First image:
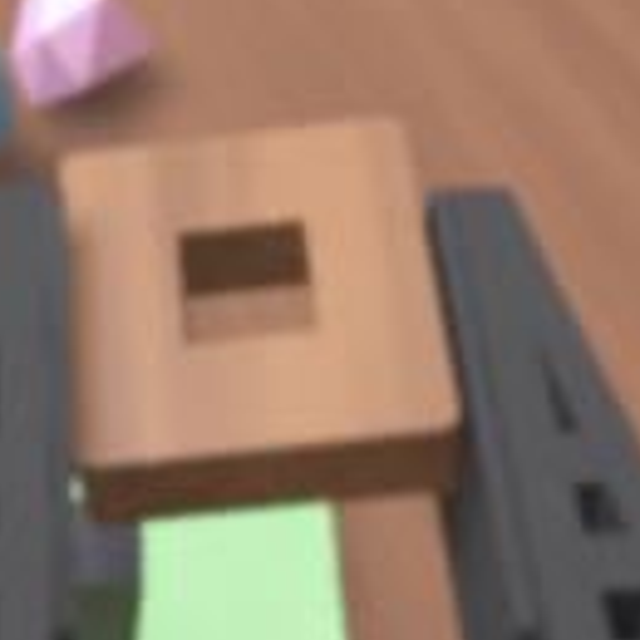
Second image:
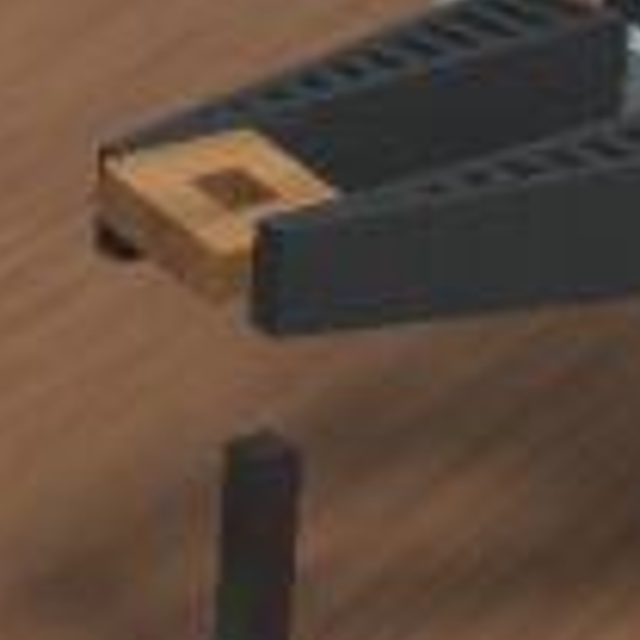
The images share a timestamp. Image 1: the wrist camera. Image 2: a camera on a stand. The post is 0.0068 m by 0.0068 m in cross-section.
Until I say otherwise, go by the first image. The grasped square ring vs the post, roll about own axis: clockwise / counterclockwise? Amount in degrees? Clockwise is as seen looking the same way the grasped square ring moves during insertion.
Counterclockwise, 1.5°

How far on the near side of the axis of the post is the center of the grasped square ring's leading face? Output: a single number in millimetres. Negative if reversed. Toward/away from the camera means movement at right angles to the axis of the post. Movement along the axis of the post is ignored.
-2

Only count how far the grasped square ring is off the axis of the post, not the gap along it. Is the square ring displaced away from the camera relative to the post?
Yes

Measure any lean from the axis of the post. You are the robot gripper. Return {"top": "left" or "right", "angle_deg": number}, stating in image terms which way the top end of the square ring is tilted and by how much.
{"top": "left", "angle_deg": 10.8}

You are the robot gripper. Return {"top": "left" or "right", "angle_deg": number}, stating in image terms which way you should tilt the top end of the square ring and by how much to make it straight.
{"top": "right", "angle_deg": 10.8}
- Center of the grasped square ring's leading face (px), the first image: (256, 346)
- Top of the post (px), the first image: (97, 541)
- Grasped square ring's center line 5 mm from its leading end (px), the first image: (249, 301)
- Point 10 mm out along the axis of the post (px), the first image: (104, 465)
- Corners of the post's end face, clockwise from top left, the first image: (52, 497), (143, 499), (145, 587), (51, 585)
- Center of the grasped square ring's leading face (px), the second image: (223, 240)
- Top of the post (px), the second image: (263, 444)
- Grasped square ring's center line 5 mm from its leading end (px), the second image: (230, 205)
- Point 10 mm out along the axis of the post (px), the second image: (268, 369)
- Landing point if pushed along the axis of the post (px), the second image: (213, 419)
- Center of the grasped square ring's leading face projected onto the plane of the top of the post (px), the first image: (226, 538)

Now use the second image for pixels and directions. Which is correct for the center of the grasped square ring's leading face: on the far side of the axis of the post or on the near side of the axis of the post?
Far side

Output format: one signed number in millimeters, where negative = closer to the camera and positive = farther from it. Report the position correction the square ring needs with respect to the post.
-7
